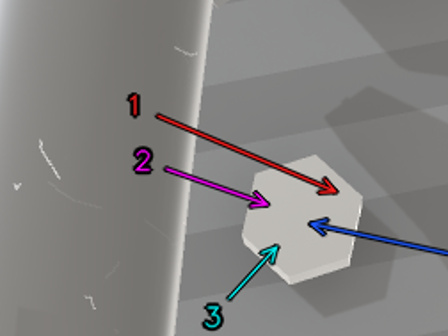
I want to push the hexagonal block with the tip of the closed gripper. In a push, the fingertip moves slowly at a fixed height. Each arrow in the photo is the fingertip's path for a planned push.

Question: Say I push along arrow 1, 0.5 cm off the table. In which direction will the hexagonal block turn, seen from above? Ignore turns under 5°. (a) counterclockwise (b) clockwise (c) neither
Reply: b

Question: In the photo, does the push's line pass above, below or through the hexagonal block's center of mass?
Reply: Above it

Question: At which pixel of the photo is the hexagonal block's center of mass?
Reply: (302, 220)

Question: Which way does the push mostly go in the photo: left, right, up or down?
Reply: right

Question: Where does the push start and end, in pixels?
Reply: From (157, 115) to (335, 191)
